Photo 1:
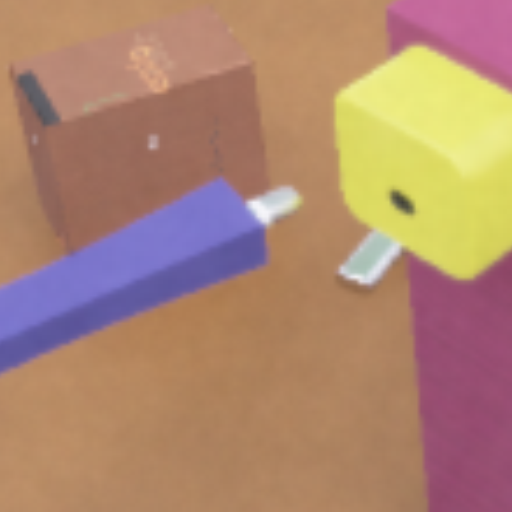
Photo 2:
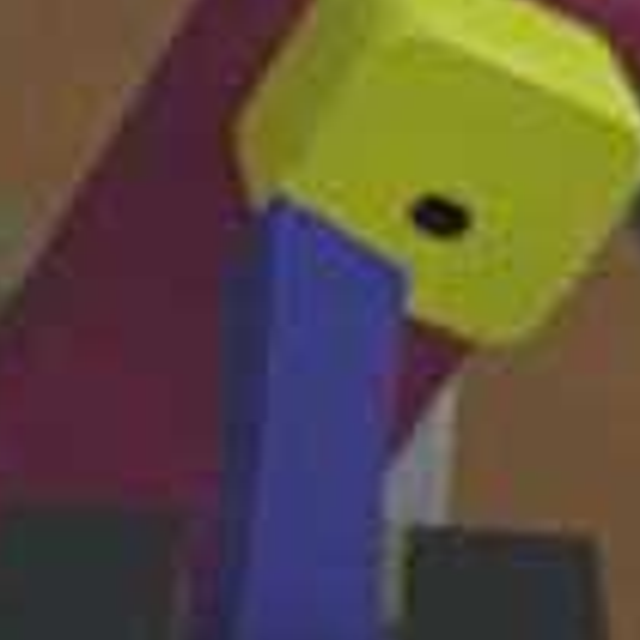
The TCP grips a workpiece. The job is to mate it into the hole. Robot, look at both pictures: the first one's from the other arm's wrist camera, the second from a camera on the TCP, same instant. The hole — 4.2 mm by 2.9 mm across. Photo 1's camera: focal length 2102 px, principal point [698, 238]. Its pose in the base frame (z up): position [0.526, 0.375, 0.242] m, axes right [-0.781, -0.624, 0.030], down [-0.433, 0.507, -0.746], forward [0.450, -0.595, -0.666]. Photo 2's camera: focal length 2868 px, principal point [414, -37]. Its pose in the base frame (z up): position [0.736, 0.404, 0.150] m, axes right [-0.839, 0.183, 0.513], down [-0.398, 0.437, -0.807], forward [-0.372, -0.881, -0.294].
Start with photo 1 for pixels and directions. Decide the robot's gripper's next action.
Swing the workpiece's back end 9.2° toward the bottom of the picture and 8.2° nearer to the camera, pivoting on its tip. Turn it 3.3° anticlockwise, as seen from its back end. Shift the workpiece 7.2 mm toward the bottom of the picture and 7.0 mm nearer to the camera. Then guide it straight in.

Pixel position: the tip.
[296, 197]

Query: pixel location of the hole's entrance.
[401, 202]

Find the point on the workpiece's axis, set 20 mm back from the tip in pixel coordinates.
[136, 269]

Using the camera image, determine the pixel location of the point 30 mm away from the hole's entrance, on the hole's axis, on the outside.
[199, 344]

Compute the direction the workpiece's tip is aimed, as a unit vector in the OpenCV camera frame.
[0.78, -0.40, 0.49]

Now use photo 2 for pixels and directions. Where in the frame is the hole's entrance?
[440, 217]

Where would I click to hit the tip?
[318, 221]

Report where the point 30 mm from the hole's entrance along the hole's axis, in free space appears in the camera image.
[547, 503]

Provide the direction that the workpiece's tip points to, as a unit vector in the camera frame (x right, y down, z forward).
[0.00, -0.34, 0.94]

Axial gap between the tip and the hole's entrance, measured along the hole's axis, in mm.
6.9 mm

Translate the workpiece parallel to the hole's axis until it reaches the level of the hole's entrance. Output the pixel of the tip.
[301, 164]

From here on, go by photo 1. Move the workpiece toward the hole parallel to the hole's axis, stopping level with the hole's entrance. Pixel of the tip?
[339, 168]

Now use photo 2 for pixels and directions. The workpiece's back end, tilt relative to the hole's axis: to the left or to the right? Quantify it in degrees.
8.3° left

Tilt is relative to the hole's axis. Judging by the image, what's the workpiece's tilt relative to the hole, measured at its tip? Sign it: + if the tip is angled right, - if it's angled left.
8.3°
